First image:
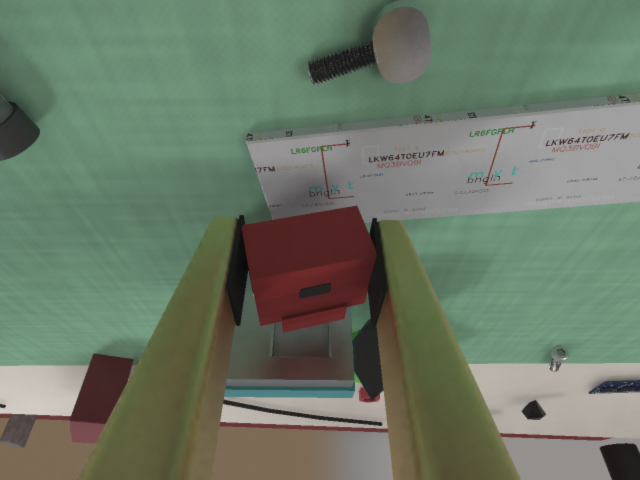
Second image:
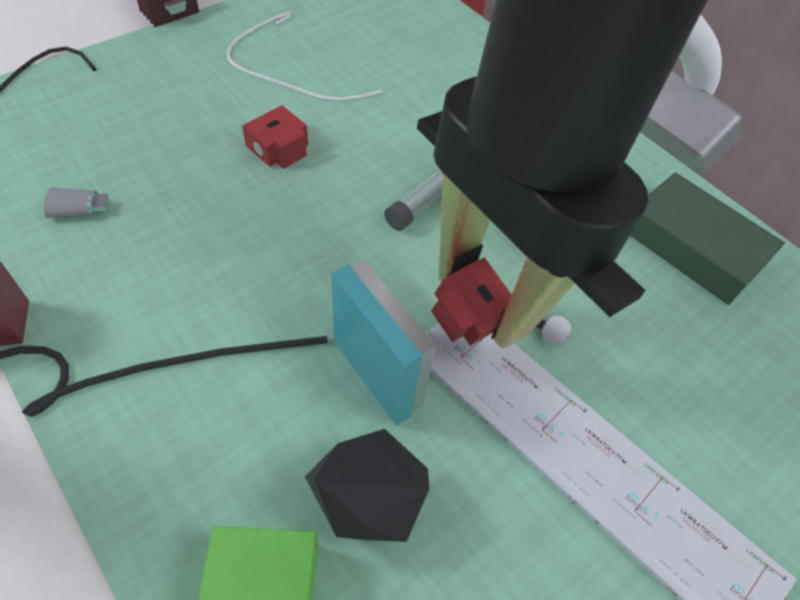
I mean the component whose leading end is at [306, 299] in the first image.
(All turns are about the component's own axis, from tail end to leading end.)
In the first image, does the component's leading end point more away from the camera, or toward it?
away
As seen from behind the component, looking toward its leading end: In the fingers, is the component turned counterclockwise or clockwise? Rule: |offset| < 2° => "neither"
counterclockwise
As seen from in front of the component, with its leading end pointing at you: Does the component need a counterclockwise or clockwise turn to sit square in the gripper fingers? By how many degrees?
counterclockwise, 14°
